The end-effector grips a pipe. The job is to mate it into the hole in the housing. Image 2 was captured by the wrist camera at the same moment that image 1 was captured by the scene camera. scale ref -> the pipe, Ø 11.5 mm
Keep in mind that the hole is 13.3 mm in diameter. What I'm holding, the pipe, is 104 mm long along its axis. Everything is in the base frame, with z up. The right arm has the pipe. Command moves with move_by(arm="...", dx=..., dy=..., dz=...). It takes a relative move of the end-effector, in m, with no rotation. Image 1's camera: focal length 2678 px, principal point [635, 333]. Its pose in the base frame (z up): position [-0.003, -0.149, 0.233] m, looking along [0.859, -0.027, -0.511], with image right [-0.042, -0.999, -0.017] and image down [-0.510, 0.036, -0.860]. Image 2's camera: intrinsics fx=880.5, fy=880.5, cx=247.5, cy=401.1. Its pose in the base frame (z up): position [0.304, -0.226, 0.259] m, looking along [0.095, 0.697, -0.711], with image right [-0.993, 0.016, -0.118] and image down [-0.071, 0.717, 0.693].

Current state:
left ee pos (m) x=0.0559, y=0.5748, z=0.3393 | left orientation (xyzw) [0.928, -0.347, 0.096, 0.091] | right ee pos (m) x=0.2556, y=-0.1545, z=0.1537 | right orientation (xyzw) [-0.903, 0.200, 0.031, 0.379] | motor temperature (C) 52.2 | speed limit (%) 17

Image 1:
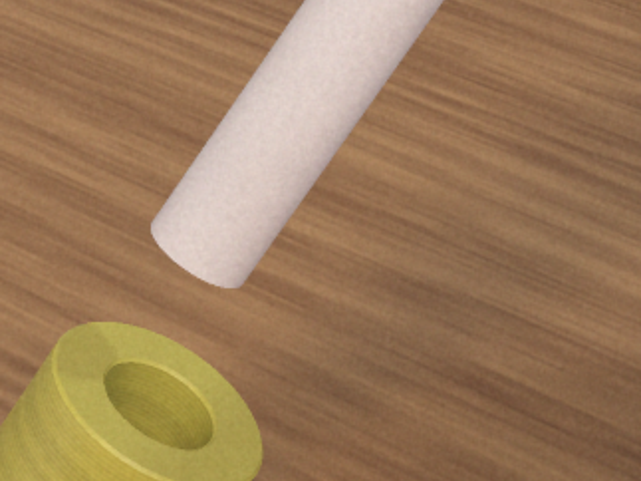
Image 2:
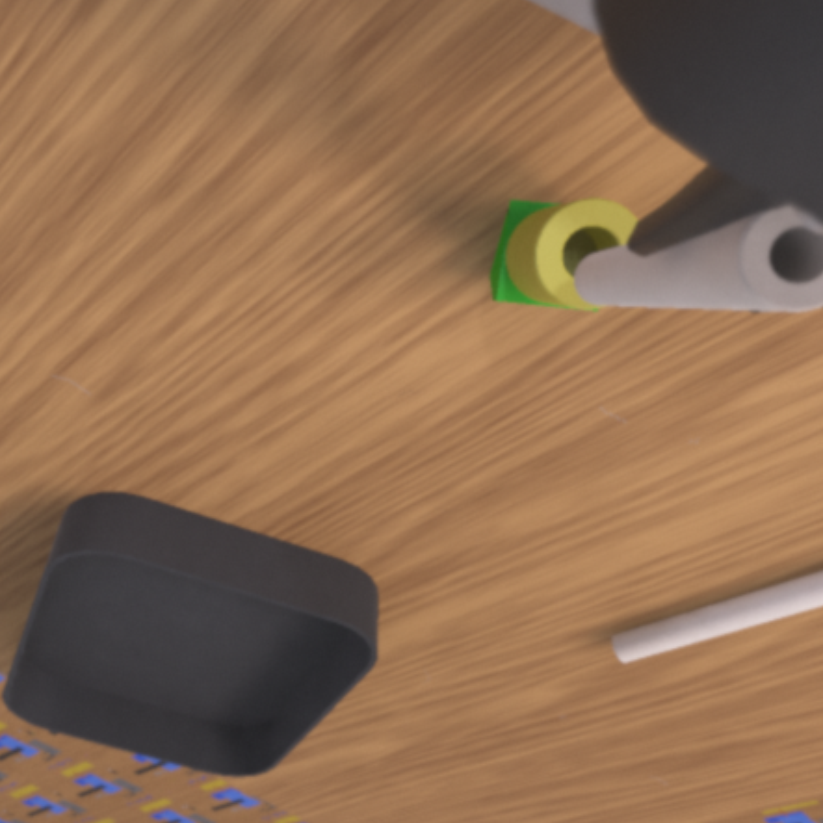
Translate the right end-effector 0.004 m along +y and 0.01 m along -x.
move_by(arm="right", dx=-0.0100, dy=0.0040, dz=0.0000)
